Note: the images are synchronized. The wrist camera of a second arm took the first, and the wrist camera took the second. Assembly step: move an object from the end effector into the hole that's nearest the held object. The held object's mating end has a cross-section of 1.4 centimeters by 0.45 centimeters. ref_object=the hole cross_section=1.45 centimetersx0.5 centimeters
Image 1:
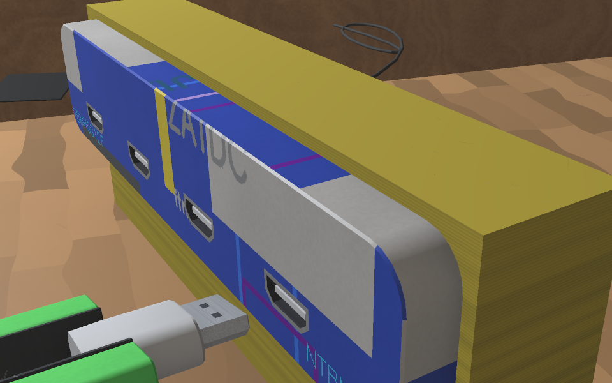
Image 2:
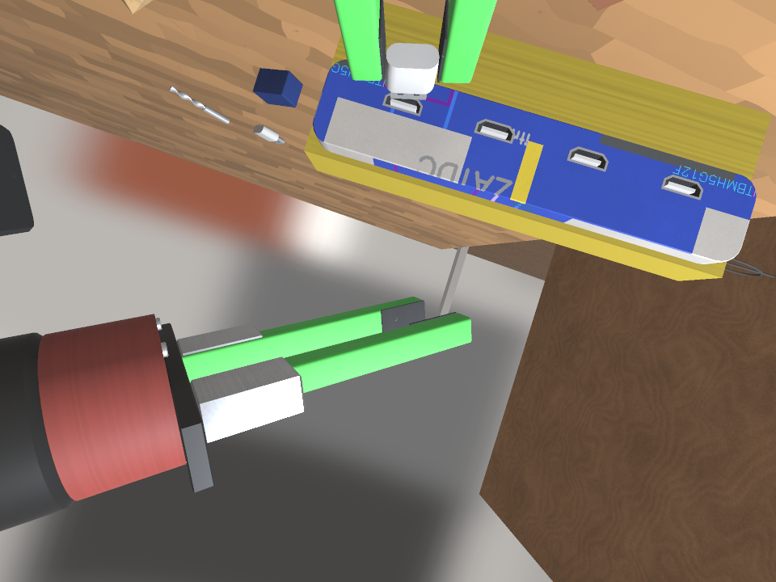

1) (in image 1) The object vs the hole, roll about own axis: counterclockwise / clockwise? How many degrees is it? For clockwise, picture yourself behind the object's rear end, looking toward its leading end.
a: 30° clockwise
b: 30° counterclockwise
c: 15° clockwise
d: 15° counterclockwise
d
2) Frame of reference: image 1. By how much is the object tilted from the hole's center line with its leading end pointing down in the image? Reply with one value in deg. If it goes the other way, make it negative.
1
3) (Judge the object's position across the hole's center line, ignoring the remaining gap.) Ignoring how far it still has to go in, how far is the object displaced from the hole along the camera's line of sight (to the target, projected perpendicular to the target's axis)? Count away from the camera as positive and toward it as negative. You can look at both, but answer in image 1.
+1.5 mm
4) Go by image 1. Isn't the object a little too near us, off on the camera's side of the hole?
No
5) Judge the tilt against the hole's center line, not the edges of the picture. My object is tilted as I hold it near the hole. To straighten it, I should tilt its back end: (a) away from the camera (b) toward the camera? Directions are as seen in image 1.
b
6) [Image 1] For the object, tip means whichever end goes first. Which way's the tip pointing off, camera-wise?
Toward the camera.
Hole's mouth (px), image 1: x=285, y=303
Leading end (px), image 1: x=234, y=315
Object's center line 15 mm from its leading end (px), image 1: x=154, y=340
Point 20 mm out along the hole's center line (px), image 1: x=184, y=339
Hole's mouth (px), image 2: x=403, y=102
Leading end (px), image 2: x=408, y=93
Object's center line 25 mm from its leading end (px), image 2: x=412, y=60
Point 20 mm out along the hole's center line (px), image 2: x=403, y=79
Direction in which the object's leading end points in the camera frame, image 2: [-0.01, 0.01, 1.00]
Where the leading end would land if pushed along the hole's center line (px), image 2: x=407, y=104
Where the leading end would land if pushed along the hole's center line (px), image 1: x=280, y=298
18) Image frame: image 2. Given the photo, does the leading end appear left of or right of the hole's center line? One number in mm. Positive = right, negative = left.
1.8
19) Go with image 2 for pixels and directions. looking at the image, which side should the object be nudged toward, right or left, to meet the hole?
left
